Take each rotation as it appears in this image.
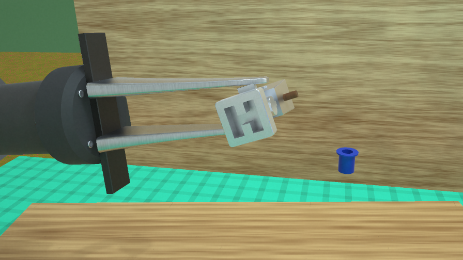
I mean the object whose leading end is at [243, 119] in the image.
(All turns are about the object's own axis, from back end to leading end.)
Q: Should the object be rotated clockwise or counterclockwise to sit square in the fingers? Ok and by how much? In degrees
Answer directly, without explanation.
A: 14° clockwise
